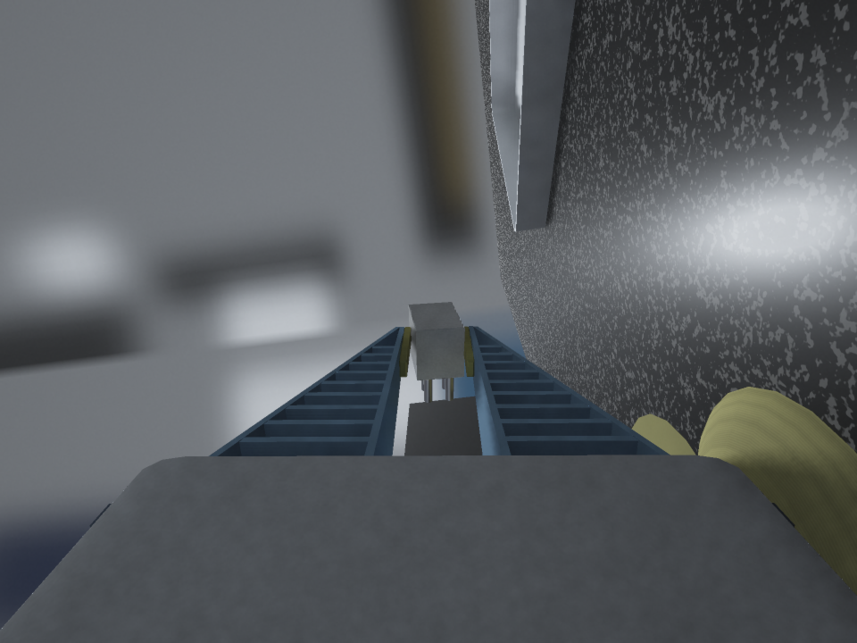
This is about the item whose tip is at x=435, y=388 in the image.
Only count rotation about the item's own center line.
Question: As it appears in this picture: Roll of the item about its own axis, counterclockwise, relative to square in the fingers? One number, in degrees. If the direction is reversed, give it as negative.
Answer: +8.5
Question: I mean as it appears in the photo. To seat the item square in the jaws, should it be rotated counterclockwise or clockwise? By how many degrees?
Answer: clockwise, 8.5°
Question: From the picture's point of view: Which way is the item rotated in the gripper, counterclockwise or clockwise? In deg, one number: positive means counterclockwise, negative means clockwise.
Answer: +8.5
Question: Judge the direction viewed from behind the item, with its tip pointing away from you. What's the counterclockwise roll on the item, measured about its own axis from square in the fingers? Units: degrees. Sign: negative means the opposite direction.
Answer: +8.5
